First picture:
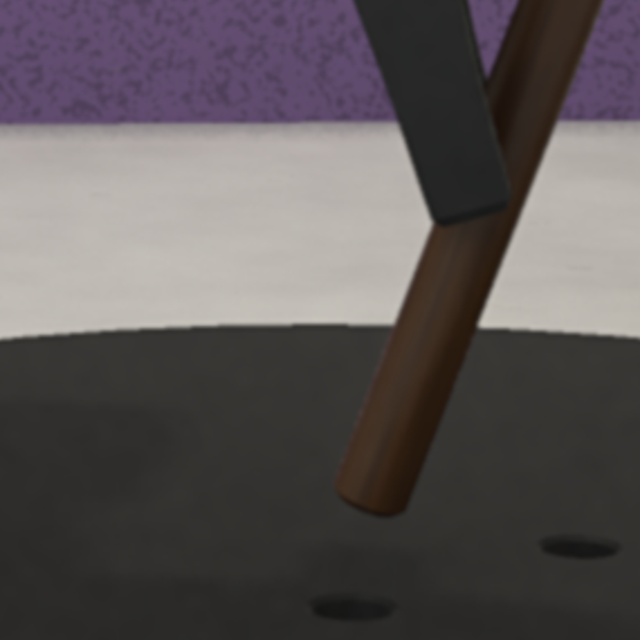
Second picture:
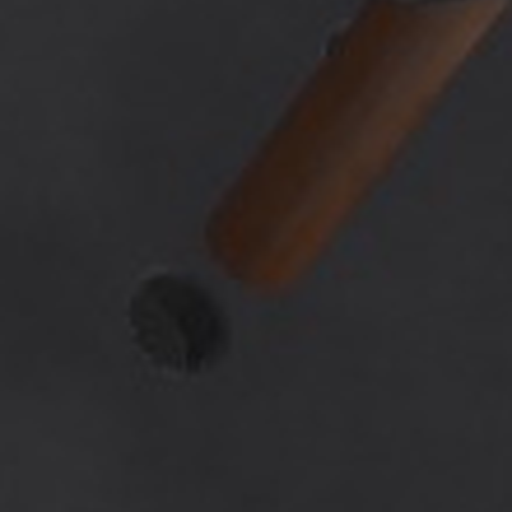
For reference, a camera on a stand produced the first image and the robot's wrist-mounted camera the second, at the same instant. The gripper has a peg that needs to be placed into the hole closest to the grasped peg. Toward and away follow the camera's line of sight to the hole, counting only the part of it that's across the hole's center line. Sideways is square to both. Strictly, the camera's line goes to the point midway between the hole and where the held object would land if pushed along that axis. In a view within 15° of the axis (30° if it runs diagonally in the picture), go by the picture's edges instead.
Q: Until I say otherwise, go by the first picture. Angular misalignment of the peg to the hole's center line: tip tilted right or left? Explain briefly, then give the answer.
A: Tip at (367, 504)
30 mm back along its center line: (490, 184)
If it were straight, that would be at (374, 159)
The difference has a component of 115.6 px right
At about 11.96 px/mm, that's 115.6 / 11.96 = 9.7 mm
Its tail end leans asin(9.7 / 30) = 19° that way, so its tip points left
Answer: left
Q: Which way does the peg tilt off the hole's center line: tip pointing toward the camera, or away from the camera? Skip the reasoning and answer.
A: away
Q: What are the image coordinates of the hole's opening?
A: (352, 606)
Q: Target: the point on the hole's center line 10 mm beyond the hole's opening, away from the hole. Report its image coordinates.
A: (354, 495)
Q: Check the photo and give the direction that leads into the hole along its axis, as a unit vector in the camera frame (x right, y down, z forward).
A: [-0.02, 0.98, 0.22]
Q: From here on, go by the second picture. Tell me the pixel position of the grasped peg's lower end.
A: (245, 256)
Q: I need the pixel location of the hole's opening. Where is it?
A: (178, 320)
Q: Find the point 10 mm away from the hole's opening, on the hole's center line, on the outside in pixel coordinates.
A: (255, 268)
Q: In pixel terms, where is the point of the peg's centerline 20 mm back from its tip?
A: (402, 45)
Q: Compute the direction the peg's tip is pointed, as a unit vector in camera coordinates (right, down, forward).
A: [-0.53, 0.59, 0.61]
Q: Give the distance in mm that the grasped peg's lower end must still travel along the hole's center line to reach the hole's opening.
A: 9.2 mm
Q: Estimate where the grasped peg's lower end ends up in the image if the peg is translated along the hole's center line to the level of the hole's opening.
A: (174, 305)
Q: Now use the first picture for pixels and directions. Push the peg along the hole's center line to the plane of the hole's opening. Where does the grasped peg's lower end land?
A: (364, 606)
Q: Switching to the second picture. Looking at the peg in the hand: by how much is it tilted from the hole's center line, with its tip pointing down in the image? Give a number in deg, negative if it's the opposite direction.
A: 15
